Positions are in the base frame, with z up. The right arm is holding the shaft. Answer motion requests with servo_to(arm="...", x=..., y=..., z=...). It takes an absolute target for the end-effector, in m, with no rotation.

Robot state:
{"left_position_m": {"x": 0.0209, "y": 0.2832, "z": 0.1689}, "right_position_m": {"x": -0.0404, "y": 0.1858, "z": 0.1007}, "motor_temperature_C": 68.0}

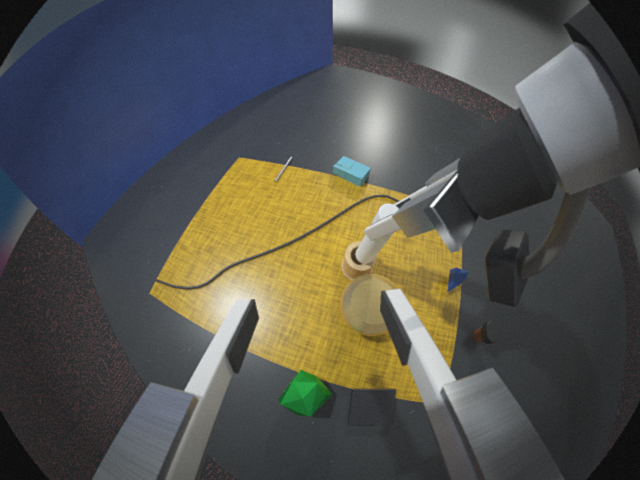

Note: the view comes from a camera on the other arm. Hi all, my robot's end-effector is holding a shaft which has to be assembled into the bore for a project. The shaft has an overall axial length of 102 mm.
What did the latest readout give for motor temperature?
68.0 C

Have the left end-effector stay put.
servo_to(arm="left", x=0.0209, y=0.2832, z=0.1689)
